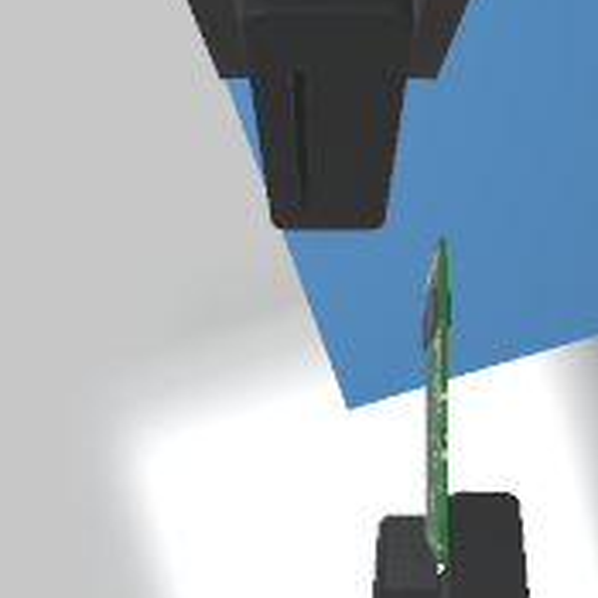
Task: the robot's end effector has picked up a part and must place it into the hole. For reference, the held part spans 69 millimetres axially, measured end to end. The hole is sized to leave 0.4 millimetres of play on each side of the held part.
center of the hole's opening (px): (300, 151)
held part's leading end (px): (434, 264)
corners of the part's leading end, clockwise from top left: (438, 238), (446, 238), (430, 284), (424, 284)
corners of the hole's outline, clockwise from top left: (288, 72), (303, 72), (309, 211), (299, 211)
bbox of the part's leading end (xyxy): [424, 238, 446, 284]
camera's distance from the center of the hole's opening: 18.4 cm
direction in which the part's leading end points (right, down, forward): [0.00, -1.00, -0.06]
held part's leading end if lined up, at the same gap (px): (300, 178)
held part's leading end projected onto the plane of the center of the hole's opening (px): (433, 242)
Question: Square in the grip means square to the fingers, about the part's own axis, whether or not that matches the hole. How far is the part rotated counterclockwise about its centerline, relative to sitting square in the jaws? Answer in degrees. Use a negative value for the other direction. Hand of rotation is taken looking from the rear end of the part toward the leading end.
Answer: 14
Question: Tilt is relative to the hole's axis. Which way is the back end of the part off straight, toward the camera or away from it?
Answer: Away from the camera, by 9°.
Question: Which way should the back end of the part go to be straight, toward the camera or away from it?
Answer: Toward the camera, by 9°.
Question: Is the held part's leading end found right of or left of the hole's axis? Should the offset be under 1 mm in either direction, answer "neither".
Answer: right
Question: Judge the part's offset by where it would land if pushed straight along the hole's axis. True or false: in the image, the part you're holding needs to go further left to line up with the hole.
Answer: True
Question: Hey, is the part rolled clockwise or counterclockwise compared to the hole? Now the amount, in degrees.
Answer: counterclockwise, 3°
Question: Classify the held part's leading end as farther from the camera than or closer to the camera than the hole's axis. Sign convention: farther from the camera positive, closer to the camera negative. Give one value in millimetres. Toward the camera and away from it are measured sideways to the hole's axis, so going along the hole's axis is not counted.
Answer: 50.4
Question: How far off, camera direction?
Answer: 50.4 mm too far from the camera.
